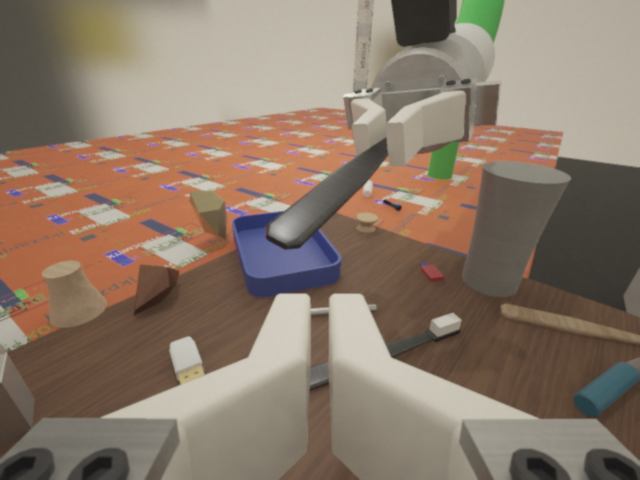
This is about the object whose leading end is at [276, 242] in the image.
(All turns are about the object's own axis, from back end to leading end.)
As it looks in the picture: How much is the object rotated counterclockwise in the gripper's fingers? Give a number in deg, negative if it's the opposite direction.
-19
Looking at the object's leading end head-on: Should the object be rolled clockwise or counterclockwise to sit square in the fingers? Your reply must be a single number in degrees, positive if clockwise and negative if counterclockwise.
-19
